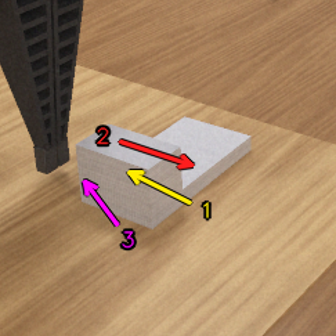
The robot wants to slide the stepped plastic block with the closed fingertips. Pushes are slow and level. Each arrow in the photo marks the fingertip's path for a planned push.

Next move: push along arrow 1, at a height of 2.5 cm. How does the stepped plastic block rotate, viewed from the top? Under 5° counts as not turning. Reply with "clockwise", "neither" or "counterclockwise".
clockwise

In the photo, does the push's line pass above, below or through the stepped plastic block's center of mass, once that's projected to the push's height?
Below it

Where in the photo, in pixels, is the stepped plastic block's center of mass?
(153, 167)

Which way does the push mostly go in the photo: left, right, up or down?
left

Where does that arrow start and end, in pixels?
From (189, 202) to (130, 172)
